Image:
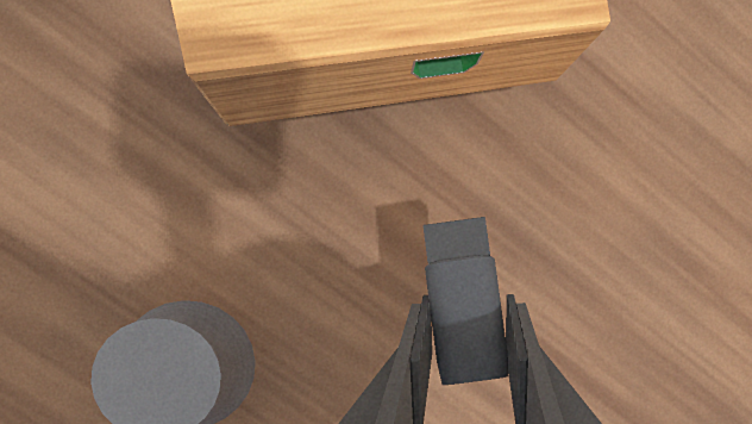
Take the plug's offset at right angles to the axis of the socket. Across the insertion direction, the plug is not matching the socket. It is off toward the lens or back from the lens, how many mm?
Back from the lens, 5 mm.
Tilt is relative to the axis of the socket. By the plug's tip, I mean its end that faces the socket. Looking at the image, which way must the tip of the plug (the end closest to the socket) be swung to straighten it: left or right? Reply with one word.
left
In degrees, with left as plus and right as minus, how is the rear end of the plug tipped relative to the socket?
+3°
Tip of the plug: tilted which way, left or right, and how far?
3° to the right
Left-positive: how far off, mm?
5 mm
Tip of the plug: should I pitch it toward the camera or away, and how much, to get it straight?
Toward, 8°
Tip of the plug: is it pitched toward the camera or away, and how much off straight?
Away, 8°
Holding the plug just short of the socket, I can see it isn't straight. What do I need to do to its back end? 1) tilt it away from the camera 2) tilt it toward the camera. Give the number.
1
